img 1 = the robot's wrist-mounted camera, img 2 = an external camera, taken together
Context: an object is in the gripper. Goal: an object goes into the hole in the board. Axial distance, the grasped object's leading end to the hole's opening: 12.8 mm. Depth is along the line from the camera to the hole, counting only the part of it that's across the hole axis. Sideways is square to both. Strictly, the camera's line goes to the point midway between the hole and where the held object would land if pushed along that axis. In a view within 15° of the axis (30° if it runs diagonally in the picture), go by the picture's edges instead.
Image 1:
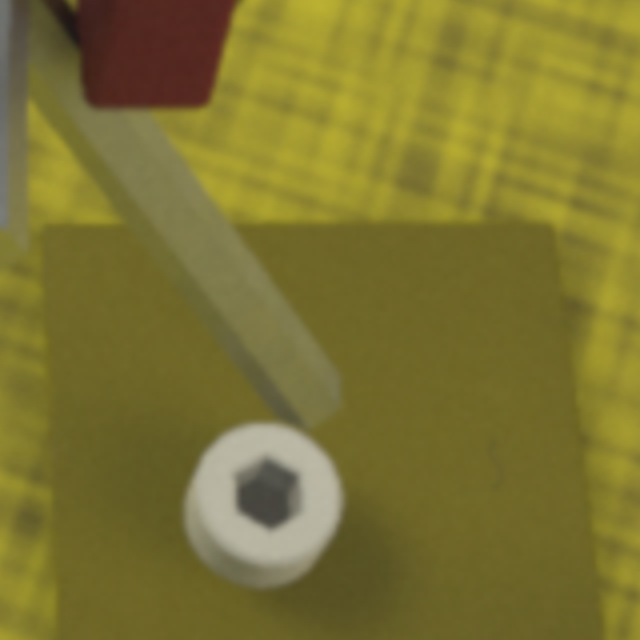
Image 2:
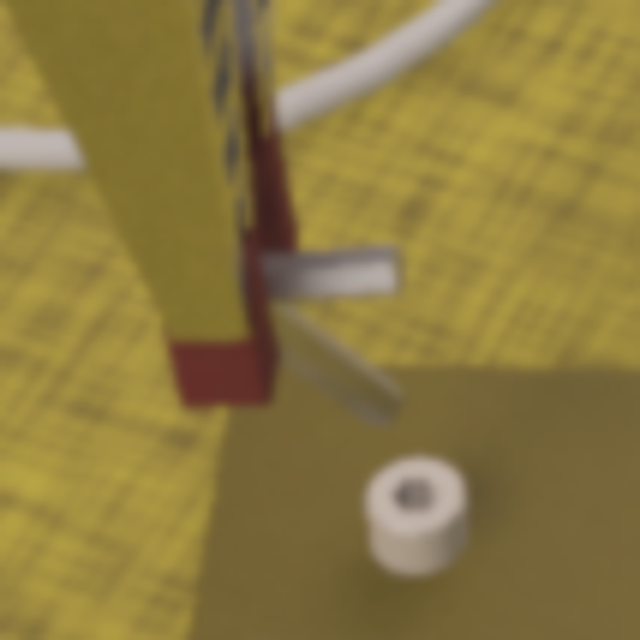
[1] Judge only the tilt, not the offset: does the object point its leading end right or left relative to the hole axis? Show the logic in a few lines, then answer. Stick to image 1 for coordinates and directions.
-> Leading end at (309, 398)
30 mm back along its center line: (130, 159)
If it were straight, that would be at (395, 243)
The difference has a component of 275.2 px left
At about 18.43 px/mm, that's 275.2 / 18.43 = 14.9 mm
Its top leans asin(14.9 / 30) = 30° that way, so its leading end points right
Answer: right
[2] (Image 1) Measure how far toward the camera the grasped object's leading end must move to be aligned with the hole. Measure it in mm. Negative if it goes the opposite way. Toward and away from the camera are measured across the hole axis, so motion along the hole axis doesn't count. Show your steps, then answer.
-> Image 1: leading end at (309, 398), hole at (269, 492)
Image 2: leading end at (383, 404), hole at (416, 493)
Let g be the gap along the axis, d the offset away from image 1's camera, and s the offset to the right in image 1
s ≈ -0.7 mm
In image 1 it looks 6.5 mm out along the axis: 0.29 g + 0.96 d + 0.01 s = 6.5
In image 2 it looks 9.2 mm out along the axis: 0.64 g + 0.5 d + 0.59 s = 9.2
Solving: g = 12.7 mm, d = 2.9 mm
Answer: +2.9
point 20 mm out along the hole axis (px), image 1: (315, 411)
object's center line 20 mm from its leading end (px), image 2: (320, 359)
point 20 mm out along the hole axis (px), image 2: (408, 365)
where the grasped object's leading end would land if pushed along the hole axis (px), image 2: (389, 485)
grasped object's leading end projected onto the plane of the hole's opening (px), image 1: (281, 451)
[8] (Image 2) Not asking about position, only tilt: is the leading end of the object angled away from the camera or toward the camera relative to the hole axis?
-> away
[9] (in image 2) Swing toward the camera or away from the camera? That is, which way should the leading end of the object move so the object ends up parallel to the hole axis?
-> toward
